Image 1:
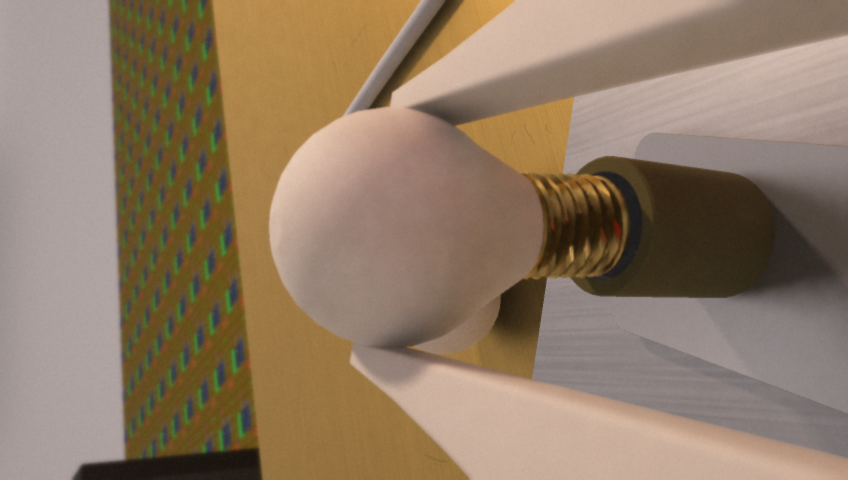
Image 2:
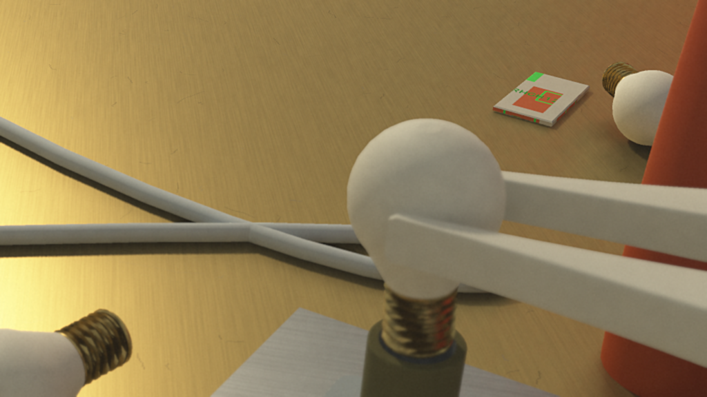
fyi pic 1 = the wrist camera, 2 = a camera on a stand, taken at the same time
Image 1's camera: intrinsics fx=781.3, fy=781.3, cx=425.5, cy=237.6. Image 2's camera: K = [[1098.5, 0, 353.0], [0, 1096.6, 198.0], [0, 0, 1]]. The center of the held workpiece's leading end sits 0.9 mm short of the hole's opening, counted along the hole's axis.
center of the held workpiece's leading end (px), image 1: (597, 225)
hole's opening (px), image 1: (601, 226)
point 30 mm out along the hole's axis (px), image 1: (448, 214)
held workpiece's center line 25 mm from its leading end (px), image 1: (466, 227)
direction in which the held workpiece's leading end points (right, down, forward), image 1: [0.89, -0.02, 0.46]
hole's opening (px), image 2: (417, 341)
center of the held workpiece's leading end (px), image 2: (418, 337)
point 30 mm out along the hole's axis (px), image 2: (434, 228)
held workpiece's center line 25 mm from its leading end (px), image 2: (423, 246)
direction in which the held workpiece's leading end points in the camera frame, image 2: [-0.02, 0.87, 0.50]
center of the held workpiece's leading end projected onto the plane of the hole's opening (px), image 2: (417, 340)
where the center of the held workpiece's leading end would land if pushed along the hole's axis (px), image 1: (601, 225)

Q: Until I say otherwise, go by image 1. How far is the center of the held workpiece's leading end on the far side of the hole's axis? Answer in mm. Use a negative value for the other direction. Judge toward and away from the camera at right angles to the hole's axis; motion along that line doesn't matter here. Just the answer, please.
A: 0.0

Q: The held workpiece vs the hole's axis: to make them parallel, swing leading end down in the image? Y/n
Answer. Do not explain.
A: yes

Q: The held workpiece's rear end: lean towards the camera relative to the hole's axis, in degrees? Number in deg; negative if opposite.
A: -3
